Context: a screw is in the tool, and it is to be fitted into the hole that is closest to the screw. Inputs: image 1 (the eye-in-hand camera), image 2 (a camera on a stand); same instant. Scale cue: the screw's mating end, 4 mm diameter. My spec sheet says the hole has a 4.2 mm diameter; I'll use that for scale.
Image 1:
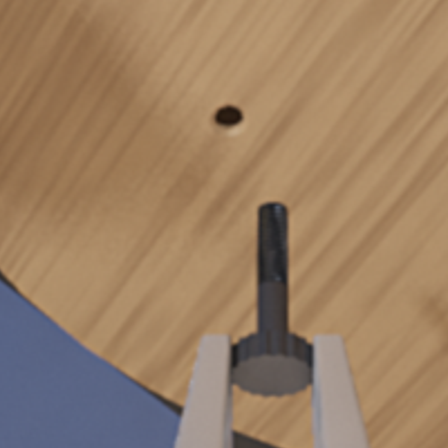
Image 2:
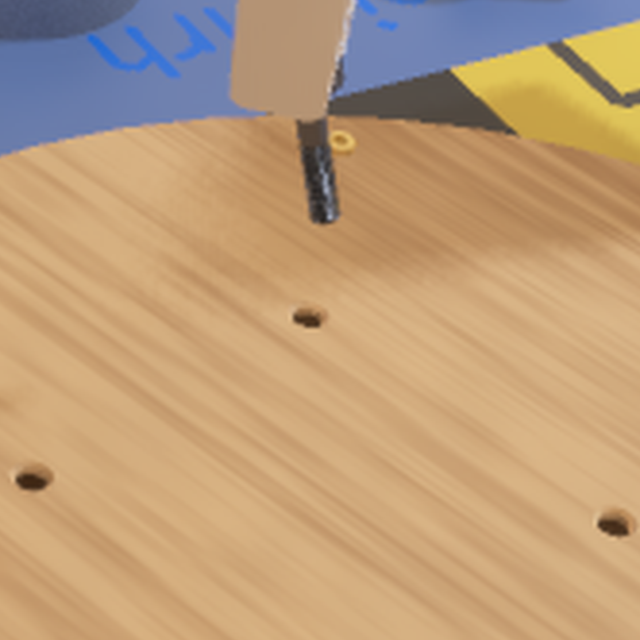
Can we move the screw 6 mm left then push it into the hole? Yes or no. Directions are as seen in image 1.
No. Swing the screw's rear end 16 degrees towards the camera, pivoting on its tip. Then make that move, and guide it straight in.
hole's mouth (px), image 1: (228, 120)
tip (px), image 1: (272, 209)
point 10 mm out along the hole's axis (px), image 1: (226, 161)
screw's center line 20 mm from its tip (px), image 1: (272, 353)
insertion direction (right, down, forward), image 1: [0.00, -0.46, 0.89]
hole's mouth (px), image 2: (308, 314)
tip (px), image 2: (325, 216)
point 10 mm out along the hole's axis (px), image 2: (319, 254)
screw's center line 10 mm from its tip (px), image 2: (315, 150)
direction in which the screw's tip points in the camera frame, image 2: [0.18, 0.82, 0.55]
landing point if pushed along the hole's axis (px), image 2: (301, 343)
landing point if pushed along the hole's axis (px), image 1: (272, 119)
